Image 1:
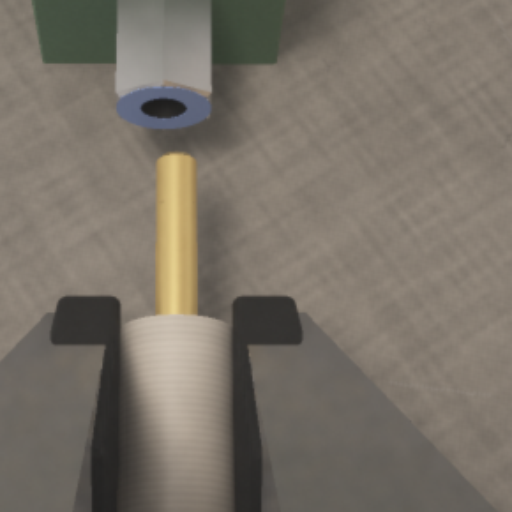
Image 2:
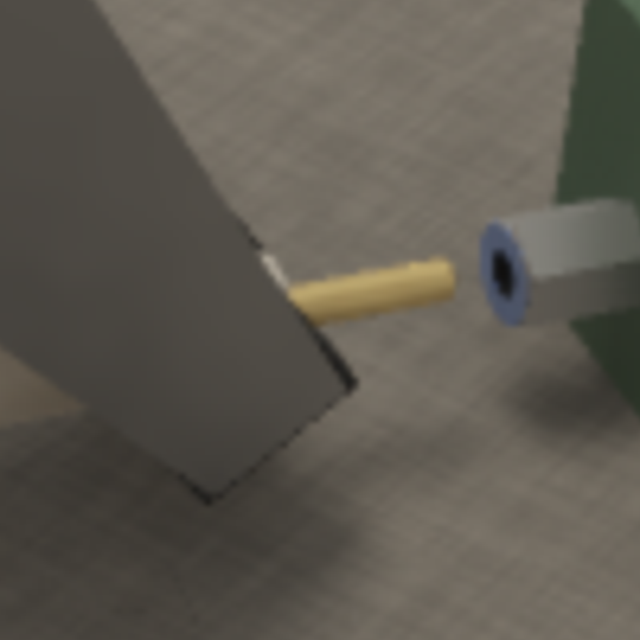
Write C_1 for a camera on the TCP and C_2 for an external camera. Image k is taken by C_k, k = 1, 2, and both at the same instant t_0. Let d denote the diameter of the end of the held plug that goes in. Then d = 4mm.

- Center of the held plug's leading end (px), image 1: [176, 157]
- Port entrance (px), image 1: [163, 108]
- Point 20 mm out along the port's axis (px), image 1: [162, 294]
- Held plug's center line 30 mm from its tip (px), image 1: [176, 459]
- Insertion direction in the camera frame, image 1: [0.00, -0.92, 0.40]
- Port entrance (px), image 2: [503, 274]
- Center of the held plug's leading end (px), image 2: [450, 278]
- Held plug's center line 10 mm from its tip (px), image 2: [351, 297]
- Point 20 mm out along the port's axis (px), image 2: [306, 311]
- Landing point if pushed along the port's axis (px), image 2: [511, 267]
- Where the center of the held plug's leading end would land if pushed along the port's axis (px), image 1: [176, 100]
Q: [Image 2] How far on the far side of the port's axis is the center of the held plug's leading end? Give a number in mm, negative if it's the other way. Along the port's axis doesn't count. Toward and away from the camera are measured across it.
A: -2.1
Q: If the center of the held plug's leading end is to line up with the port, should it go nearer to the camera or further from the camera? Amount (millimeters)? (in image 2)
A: Further, 2.1 mm
